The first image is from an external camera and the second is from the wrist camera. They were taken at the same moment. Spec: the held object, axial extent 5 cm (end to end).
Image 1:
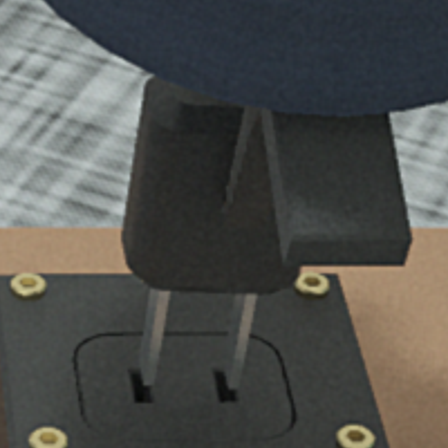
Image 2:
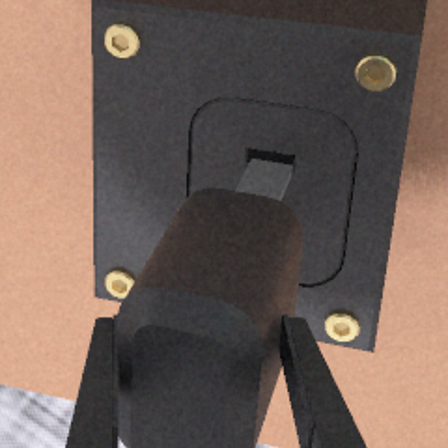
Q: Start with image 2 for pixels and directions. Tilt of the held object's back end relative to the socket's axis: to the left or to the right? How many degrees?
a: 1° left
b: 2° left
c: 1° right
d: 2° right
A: b
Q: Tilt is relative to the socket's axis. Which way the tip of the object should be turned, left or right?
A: It should be turned to the left.
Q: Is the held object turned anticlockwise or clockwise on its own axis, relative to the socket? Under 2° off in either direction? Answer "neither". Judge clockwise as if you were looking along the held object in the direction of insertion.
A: neither
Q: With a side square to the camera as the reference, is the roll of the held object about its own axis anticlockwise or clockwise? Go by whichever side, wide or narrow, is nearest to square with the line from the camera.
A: anticlockwise
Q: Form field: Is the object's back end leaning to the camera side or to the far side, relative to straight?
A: The back end leans 3° to the camera side.
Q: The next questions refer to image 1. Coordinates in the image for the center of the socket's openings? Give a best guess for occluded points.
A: (183, 385)
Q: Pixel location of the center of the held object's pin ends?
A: (188, 375)
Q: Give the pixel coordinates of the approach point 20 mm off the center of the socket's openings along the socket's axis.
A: (195, 278)
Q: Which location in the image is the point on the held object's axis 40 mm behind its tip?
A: (229, 148)
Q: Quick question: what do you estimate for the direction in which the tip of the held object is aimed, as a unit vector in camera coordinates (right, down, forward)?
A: [-0.10, 0.83, 0.55]
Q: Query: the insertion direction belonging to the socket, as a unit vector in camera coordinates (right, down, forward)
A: [-0.04, 0.81, 0.58]
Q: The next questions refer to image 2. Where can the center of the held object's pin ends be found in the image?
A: (269, 202)
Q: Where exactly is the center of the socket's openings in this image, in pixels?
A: (267, 195)
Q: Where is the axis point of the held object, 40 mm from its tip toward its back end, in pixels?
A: (201, 351)
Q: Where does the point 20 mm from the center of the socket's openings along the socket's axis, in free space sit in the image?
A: (241, 266)
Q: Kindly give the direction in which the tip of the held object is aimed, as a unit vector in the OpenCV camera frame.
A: [0.34, -0.39, 0.86]
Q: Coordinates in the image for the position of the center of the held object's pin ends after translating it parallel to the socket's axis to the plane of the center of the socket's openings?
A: (272, 194)
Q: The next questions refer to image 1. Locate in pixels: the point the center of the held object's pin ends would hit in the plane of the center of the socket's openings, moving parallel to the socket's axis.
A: (186, 388)
